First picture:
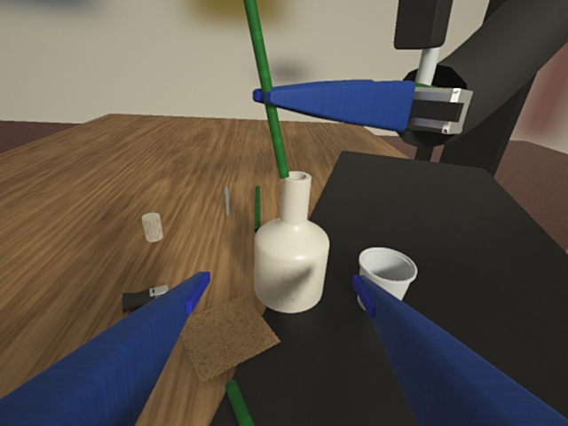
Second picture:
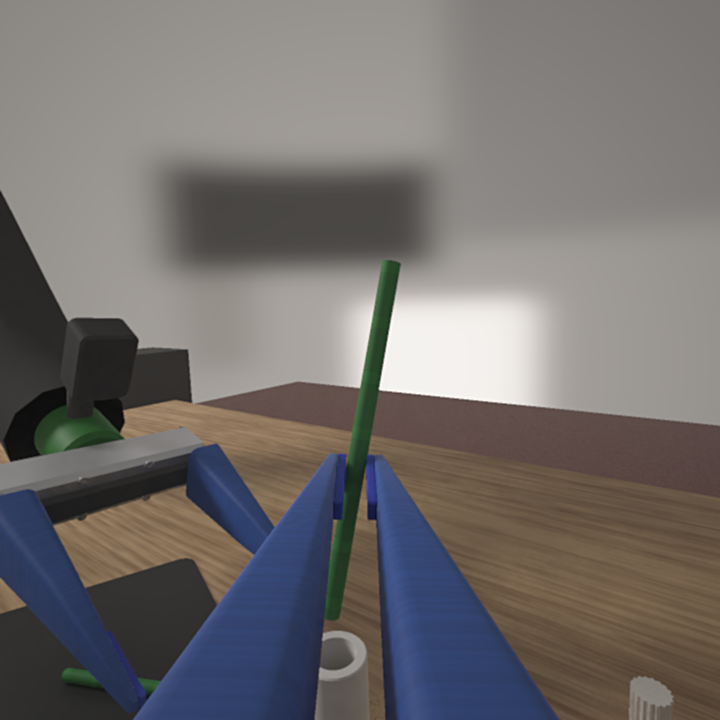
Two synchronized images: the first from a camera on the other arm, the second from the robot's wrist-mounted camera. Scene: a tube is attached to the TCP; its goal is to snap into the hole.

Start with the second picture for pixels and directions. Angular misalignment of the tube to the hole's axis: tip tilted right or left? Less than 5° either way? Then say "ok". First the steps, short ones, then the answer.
Tip at (330, 615)
50 mm back along its center line: (357, 455)
If it were straight, that would be at (323, 459)
The difference has a component of 34.9 px right
At about 3.27 px/mm, that's 34.9 / 3.27 = 10.7 mm
Its upper end leans asin(10.7 / 50) = 12° that way, so its tip points left
Answer: Left

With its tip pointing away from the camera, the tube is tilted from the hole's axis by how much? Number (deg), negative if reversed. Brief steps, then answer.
If it were straight, the tube would be seen about 54° from end-on
It's seen about 62° from end-on
Its upper end leans 62 - 54 = 8° away from the camera, so its tip points towards the camera
Answer: -8

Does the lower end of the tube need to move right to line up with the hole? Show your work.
Tip at (330, 615), hole at (334, 653)
Gap along the axis ≈ 2.6 mm
Pushed straight in, it lands at (330, 622)
Its miss has a component of 2.9 px left
Scale that way ≈ 3.37 px/mm
Offset = 2.9 / 3.37 = 0.9 mm
Answer: Yes

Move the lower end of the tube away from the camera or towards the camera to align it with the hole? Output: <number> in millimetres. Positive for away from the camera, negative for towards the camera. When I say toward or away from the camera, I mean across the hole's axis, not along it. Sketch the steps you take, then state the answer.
The second picture: tip at (330, 615), hole at (334, 653)
The first picture: tip at (284, 176), hole at (297, 175)
Let g be the gap along the axis, d the offset away from the second picture's camera, and s the offset to the right in the second picture
s ≈ -0.9 mm
In the second picture it looks 10.0 mm out along the axis: 0.77 g + 0.64 d = 10.0
In the first picture it looks -1.2 mm out along the axis: 0.94 g - 0.27 d + 0.23 s = -1.2
Solving: g = 2.6 mm, d = 12.6 mm
Answer: -12.6

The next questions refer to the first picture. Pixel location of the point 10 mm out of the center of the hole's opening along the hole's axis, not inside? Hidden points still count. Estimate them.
(298, 160)

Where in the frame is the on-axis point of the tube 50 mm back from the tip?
(267, 89)

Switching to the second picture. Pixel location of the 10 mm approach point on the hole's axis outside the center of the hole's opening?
(333, 620)

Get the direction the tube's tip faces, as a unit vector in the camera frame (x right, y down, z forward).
[-0.17, 0.98, -0.02]

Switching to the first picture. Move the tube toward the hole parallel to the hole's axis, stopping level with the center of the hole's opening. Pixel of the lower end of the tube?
(284, 180)
